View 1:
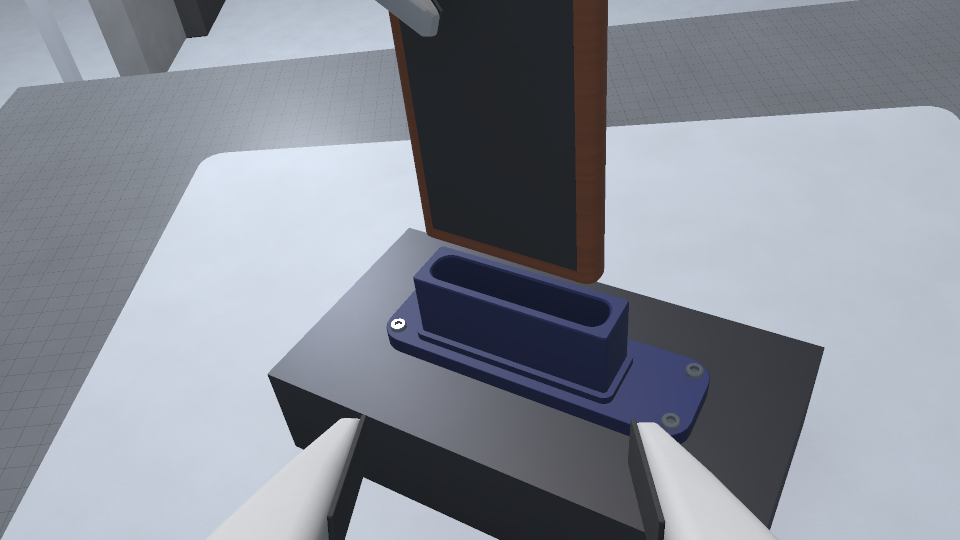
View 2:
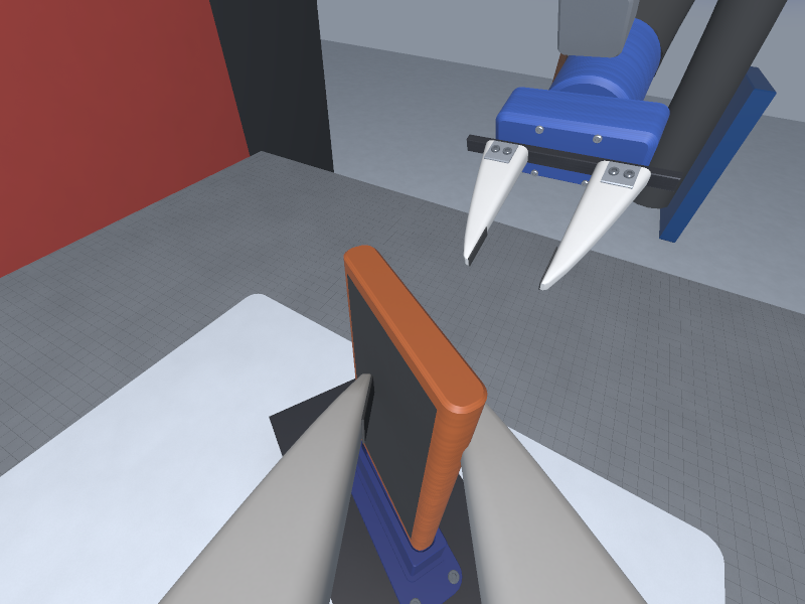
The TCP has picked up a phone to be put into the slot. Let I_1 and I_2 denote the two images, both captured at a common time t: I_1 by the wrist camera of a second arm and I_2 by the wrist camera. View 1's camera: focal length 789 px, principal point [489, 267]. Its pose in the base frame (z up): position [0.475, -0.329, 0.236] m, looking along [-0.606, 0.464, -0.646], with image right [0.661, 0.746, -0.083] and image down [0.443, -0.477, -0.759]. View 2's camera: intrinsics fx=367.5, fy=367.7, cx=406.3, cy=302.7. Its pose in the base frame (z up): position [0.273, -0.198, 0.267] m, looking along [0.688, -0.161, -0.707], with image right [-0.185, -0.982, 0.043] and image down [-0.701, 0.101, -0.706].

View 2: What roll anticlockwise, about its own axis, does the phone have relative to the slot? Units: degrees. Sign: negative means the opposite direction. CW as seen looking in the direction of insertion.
-1
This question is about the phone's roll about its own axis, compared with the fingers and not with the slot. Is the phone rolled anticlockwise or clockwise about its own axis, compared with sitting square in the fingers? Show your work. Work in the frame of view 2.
Across its lower end, its midline runs from [386, 487] to [402, 478]
Square in the fingers, that would run from [385, 482] to [403, 483]
So it's rolled about 30° anticlockwise
Final answer: Anticlockwise
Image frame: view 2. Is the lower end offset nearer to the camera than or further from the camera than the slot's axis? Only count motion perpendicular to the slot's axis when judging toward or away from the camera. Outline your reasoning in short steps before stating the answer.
View 2: lower end at [394, 483], slot at [395, 486]
View 1: lower end at [511, 251], slot at [517, 288]
Let g be the gap along the axis, d the offset away from view 2's camera, and s the offset to the right in view 2
s ≈ -0.6 mm
In view 2 it looks 1.2 mm out along the axis: 0.32 g + 0.95 d = 1.2
In view 1 it looks 11.2 mm out along the axis: 0.74 g - 0.6 d - 0.31 s = 11.2
Solving: g = 12.5 mm, d = -2.9 mm
Final answer: Nearer
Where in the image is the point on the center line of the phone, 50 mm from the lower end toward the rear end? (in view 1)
[499, 103]
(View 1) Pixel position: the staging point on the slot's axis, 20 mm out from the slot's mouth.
[513, 238]
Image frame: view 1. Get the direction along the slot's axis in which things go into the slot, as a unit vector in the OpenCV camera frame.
[0.08, 0.76, 0.65]
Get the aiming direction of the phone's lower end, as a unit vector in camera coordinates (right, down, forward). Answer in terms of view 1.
[0.08, 0.76, 0.65]
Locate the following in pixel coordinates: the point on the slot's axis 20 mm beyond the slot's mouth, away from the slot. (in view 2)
[396, 470]
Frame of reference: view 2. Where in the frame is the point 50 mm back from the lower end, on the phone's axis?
[397, 435]
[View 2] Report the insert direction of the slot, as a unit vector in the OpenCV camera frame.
[-0.04, 0.71, 0.71]
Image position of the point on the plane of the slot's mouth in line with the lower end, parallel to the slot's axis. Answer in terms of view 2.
[393, 492]
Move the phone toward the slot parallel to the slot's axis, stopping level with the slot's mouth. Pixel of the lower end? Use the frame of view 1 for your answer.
[514, 282]
